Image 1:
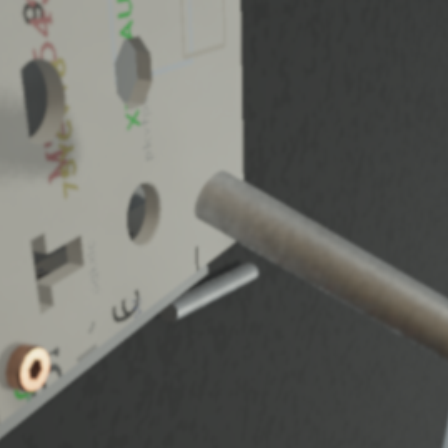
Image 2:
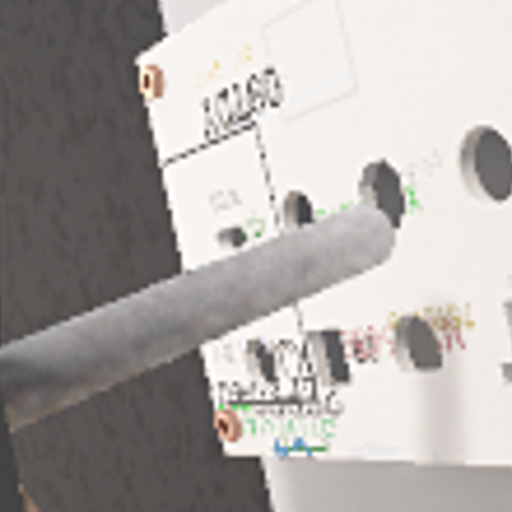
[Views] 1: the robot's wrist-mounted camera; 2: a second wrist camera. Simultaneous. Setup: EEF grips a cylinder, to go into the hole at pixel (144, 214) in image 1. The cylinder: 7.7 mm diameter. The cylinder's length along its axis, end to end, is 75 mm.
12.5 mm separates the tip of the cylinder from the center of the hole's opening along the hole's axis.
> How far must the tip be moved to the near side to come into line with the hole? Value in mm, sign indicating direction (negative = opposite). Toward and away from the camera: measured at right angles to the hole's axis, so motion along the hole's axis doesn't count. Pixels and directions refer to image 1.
-6.8
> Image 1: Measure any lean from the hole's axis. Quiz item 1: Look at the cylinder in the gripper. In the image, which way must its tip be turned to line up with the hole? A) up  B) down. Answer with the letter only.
B
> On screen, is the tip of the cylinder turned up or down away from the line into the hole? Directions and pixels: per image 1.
up
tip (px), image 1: [212, 195]
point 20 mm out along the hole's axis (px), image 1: [278, 239]
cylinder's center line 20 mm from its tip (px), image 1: [338, 268]
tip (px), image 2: [366, 235]
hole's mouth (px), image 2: [485, 167]
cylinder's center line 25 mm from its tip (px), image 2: [223, 296]
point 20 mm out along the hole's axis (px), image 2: [333, 199]
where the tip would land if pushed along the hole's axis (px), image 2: [456, 215]
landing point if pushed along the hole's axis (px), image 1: [123, 178]
